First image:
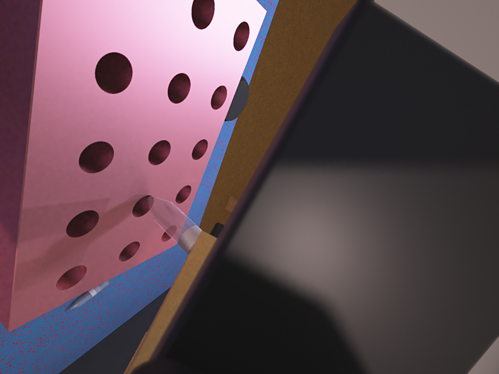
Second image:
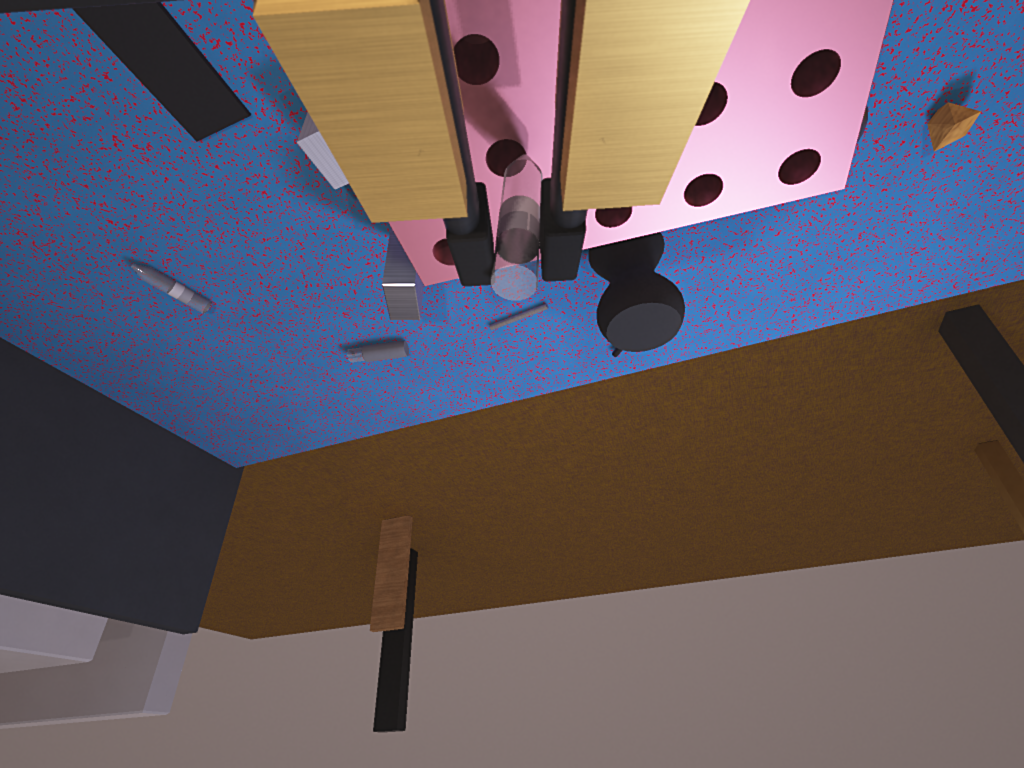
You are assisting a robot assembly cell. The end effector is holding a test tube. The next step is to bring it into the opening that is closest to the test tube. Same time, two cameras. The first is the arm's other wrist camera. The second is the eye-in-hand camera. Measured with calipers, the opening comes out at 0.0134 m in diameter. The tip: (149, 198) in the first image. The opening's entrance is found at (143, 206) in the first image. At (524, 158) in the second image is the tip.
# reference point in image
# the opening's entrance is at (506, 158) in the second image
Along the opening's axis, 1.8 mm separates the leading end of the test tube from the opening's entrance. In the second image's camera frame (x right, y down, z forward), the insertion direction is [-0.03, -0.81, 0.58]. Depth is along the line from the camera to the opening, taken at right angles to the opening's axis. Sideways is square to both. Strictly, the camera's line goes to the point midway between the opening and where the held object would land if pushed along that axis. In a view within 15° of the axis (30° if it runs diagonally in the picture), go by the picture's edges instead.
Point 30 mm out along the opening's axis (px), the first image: (185, 239)
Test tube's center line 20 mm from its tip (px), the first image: (175, 223)
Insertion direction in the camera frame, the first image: [-0.80, -0.51, 0.31]
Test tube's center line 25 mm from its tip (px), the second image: (521, 205)
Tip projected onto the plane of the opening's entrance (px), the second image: (524, 155)
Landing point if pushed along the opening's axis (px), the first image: (147, 196)

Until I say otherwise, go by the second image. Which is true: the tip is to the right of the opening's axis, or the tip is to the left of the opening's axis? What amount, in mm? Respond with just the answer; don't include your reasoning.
6 mm right

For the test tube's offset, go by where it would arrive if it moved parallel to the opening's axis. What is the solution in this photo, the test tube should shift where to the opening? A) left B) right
A

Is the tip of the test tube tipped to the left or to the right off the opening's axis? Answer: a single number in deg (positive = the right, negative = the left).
5

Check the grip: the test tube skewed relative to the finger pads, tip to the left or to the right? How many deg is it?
5° right

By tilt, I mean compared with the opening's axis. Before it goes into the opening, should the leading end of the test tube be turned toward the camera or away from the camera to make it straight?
toward

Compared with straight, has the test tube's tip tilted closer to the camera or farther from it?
Farther from the camera.
